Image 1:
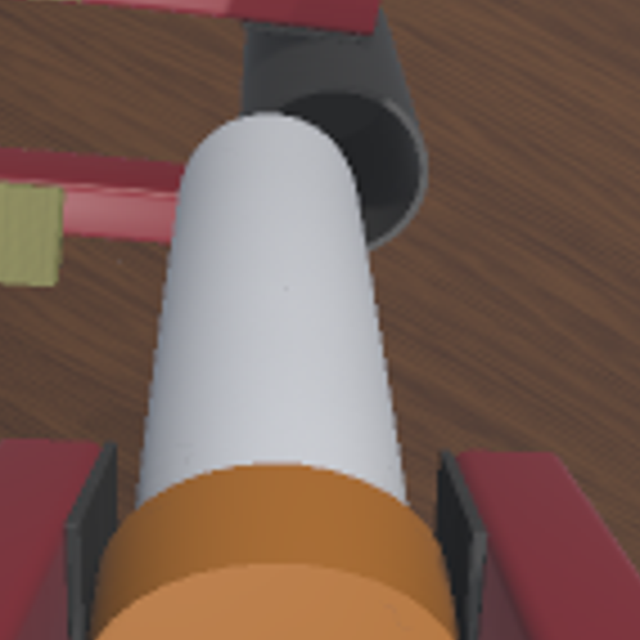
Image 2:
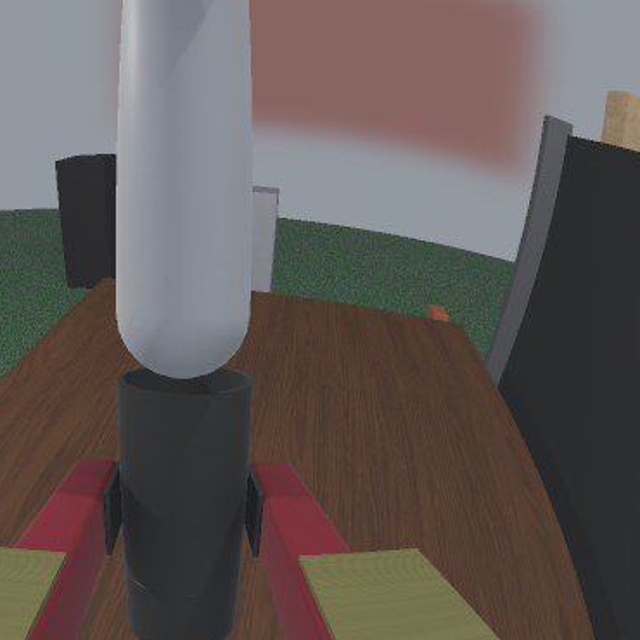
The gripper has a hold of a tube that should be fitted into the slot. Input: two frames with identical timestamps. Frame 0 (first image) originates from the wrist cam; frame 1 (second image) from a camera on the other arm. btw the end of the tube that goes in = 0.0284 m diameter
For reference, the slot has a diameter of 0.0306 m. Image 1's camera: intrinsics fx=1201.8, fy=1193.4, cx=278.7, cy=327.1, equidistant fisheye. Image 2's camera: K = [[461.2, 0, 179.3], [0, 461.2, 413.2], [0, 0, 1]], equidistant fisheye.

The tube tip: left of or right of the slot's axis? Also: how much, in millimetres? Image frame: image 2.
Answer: left, 1 mm

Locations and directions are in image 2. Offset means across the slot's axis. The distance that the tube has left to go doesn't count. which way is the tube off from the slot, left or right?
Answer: left

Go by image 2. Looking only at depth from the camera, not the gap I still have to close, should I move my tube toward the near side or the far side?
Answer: Toward the far side.

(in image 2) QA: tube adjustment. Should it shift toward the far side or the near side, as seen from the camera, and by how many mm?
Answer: Far side, 12 mm

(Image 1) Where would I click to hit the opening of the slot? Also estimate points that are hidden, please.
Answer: (332, 173)

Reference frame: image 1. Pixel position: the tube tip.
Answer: (267, 167)

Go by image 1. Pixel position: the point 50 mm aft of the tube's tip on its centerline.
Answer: (269, 317)

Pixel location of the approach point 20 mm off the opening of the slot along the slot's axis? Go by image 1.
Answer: (338, 224)

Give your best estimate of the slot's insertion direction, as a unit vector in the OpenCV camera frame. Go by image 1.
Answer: [-0.01, -0.52, 0.85]

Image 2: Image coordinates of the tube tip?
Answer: (182, 375)

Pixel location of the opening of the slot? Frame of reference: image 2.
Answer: (185, 377)

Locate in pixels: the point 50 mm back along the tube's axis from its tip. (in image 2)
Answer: (184, 147)

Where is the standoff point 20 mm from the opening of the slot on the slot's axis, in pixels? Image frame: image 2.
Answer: (186, 295)

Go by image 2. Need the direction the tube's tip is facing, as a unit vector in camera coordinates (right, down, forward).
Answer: [-0.01, 0.96, 0.29]

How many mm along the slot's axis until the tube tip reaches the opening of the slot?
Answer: 3 mm

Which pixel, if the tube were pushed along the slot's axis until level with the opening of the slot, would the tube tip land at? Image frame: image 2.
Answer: (182, 388)

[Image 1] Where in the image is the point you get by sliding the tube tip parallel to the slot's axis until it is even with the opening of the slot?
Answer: (267, 160)

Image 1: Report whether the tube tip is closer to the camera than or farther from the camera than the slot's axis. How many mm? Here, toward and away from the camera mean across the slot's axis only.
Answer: closer, 3 mm

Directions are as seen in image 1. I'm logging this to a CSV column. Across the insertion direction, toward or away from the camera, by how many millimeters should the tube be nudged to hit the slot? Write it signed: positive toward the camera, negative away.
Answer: -3
